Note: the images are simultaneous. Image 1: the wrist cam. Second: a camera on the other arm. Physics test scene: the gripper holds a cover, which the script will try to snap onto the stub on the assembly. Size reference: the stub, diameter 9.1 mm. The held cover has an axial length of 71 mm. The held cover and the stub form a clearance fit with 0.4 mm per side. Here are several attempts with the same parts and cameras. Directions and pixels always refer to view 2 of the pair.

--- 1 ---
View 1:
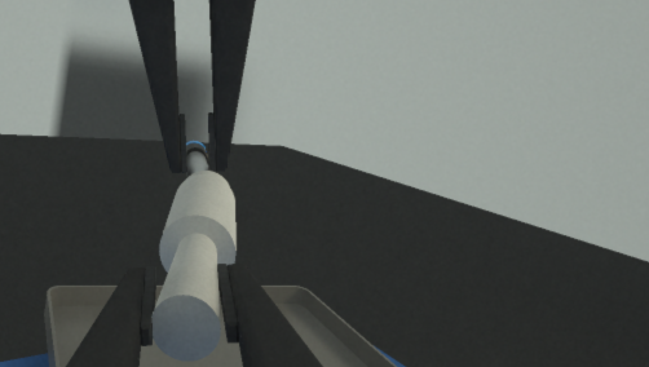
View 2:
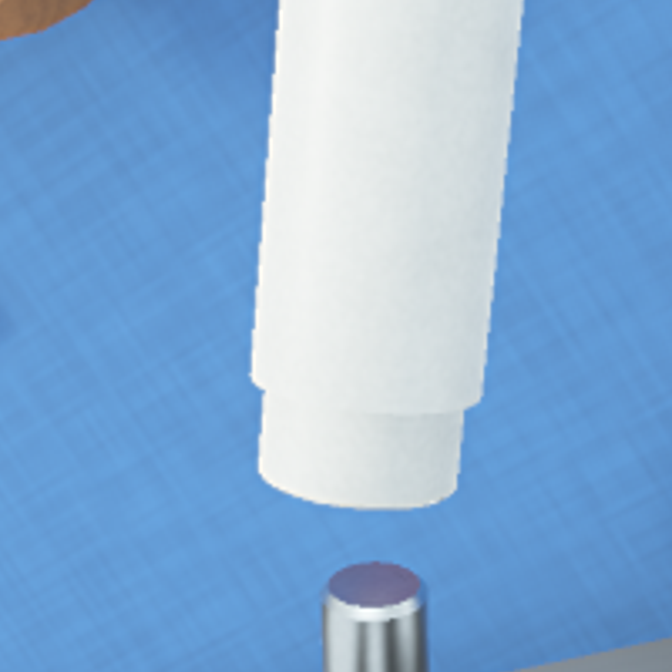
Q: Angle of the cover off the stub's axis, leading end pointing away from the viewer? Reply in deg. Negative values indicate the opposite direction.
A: -7.6

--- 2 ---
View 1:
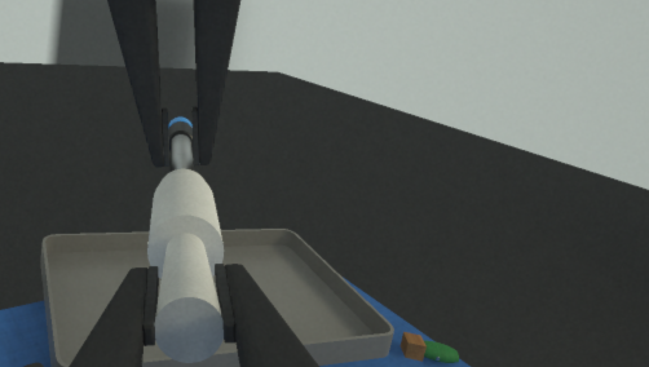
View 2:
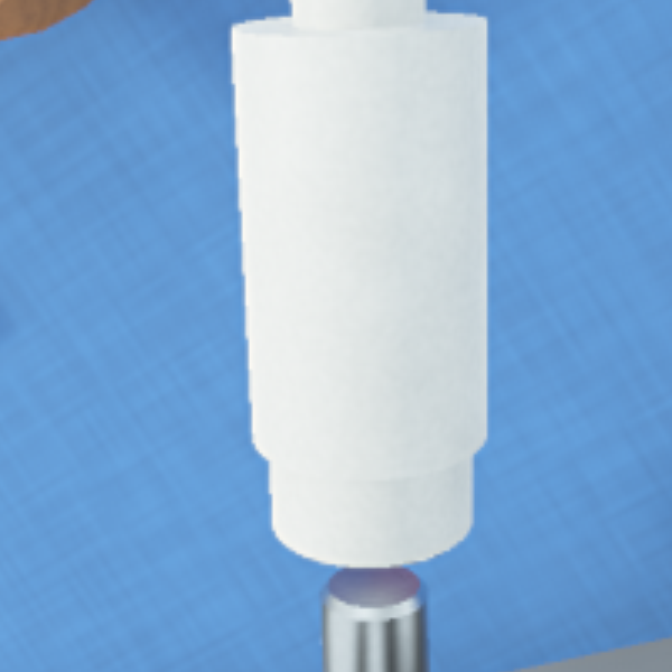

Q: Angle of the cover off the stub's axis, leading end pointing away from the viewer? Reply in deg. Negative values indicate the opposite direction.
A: 0.0

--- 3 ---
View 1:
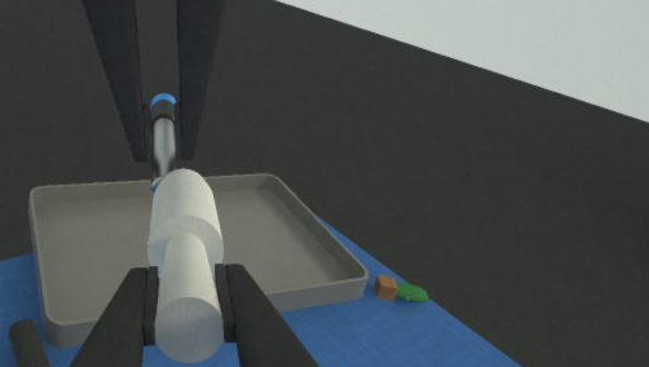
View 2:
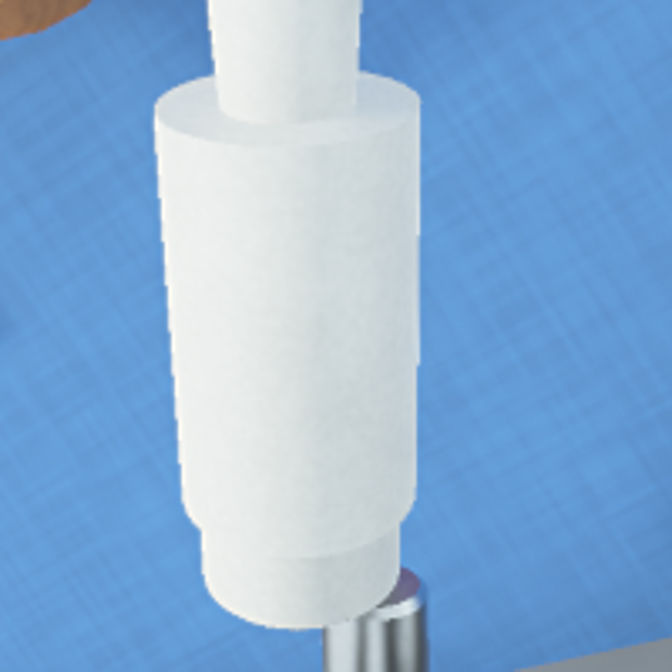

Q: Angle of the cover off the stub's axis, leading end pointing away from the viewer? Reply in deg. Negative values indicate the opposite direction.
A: +8.7
